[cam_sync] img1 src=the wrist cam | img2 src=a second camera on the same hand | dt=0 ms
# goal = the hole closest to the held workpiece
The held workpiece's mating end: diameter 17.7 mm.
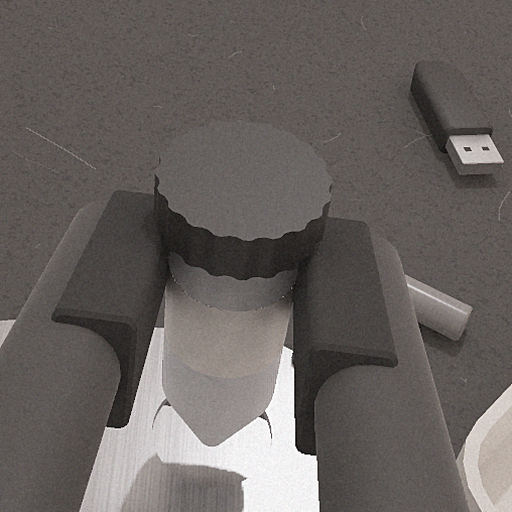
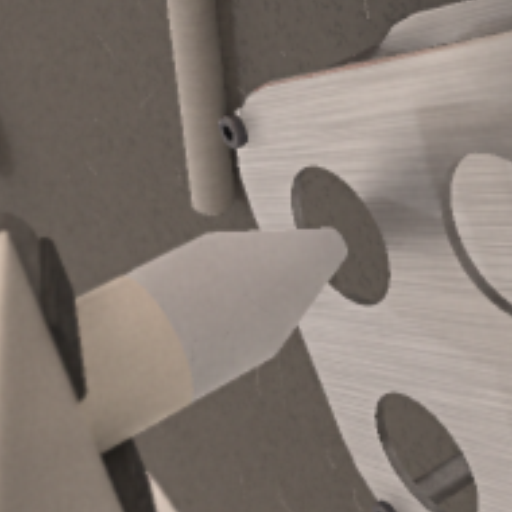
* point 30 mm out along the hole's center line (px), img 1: [226, 319]
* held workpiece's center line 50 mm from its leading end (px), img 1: [237, 225]

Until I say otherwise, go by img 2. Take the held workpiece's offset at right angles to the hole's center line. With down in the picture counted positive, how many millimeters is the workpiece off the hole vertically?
0.7 mm

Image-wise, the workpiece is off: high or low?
Low
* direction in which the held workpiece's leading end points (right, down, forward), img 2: [0.85, -0.42, 0.33]
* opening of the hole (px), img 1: [212, 431]
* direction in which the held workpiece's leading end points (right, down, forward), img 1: [-0.07, 0.76, 0.65]

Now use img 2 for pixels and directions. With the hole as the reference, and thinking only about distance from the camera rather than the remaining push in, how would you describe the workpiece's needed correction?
Further from the camera

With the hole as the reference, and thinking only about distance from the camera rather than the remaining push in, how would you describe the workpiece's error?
Closer to the camera than the target
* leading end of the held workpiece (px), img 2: [336, 243]
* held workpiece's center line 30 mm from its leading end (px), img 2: [144, 345]
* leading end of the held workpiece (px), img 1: [211, 434]
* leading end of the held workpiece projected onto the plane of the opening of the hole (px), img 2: [346, 238]
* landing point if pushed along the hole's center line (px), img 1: [210, 440]
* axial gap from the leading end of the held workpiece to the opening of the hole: 1.6 mm
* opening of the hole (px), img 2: [338, 236]
